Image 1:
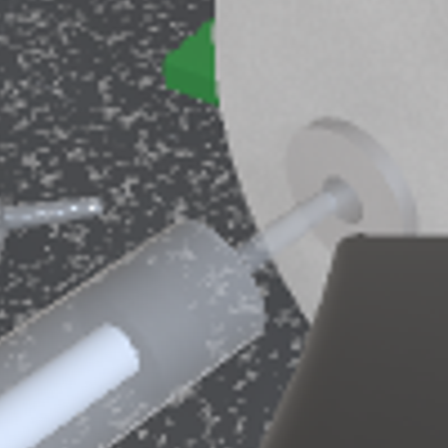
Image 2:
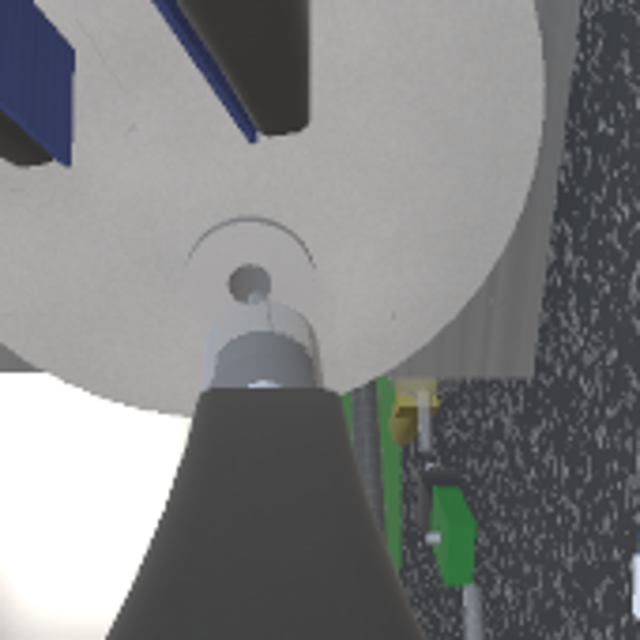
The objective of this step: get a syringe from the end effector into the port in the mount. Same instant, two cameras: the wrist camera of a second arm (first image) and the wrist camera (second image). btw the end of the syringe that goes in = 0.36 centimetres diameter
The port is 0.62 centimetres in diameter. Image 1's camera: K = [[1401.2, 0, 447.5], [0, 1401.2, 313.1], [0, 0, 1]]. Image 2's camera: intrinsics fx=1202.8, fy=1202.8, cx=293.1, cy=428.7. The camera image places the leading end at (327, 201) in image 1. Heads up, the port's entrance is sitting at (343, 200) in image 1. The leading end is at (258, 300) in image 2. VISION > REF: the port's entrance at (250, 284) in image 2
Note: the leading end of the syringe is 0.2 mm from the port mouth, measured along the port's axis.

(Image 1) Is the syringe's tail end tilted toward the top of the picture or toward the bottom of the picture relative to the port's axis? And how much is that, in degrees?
Down, 0.6°
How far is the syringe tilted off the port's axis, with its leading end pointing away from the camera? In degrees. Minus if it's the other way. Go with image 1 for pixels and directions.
-2.2
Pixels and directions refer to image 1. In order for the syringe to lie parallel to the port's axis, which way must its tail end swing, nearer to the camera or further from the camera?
Nearer
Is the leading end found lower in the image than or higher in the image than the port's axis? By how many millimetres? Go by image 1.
Higher, 0.9 mm
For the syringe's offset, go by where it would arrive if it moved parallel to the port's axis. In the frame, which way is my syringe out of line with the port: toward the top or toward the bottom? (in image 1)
top
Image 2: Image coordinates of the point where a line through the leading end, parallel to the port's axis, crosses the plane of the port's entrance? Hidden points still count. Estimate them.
(258, 299)
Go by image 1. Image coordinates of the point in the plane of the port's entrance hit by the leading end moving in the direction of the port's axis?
(329, 200)
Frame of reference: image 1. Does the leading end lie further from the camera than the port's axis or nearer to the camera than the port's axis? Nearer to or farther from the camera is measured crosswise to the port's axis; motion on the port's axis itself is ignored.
Further
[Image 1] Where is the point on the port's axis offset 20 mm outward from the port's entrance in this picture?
(213, 290)
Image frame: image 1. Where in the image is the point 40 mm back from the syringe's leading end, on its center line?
(46, 399)
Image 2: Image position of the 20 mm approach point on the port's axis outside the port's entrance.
(247, 344)
